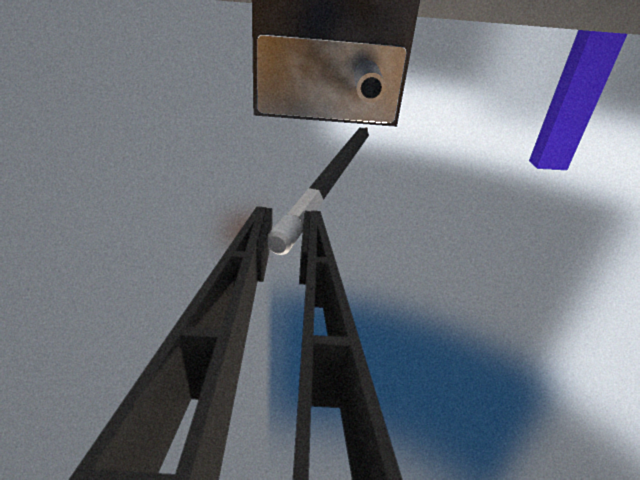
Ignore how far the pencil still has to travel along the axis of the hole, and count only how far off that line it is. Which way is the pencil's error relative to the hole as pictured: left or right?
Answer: Left
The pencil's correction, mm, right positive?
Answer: 7.2 mm
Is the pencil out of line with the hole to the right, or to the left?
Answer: left
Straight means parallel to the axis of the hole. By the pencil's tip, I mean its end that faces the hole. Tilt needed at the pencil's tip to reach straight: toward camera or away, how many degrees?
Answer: Toward, 9°
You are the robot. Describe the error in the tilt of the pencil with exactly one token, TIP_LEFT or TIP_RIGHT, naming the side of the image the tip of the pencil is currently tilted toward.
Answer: TIP_RIGHT
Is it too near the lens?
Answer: No
